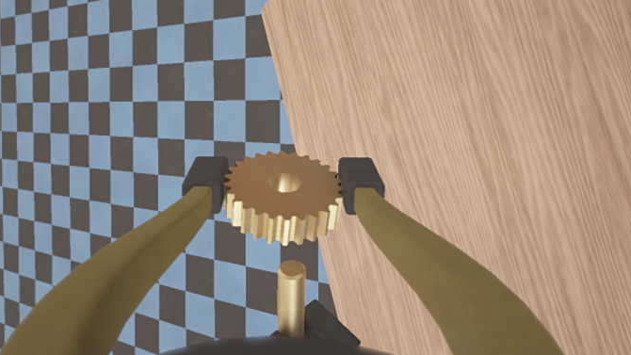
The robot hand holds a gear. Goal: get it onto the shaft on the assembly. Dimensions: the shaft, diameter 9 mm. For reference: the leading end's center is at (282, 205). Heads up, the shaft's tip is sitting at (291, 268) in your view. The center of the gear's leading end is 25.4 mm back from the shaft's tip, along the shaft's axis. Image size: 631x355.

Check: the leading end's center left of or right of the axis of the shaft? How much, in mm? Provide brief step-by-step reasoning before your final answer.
Leading end at (282, 205), shaft at (291, 268)
Gap along the axis ≈ 25.4 mm
Pushed straight on, it lands at (281, 271)
Its miss has a component of 10.0 px left
Scale that way ≈ 3.15 px/mm
Offset = 10.0 / 3.15 = 3.2 mm
Answer: 3.2 mm left

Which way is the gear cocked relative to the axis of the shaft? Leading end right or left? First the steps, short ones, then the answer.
Leading end at (282, 205)
10 mm back along its center line: (284, 177)
If it were straight, that would be at (282, 176)
The difference has a component of 2.4 px right
At about 3.5 px/mm, that's 2.4 / 3.5 = 0.7 mm
Its rear end leans asin(0.7 / 10) = 4° that way, so its leading end points left
Answer: left

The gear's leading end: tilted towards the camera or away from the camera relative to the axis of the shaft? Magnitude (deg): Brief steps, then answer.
If it were straight, the gear would be seen about 54° from end-on
It's seen about 53° from end-on
Its rear end leans 54 - 53 = 1° towards the camera, so its leading end points away from the camera
Answer: 1 degree away
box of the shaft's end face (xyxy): [280, 260, 303, 276]
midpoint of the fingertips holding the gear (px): (283, 171)
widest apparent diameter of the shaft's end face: 23 px
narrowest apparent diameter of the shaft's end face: 16 px
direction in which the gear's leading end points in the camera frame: [-0.07, 0.88, 0.47]
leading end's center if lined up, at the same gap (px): (293, 202)
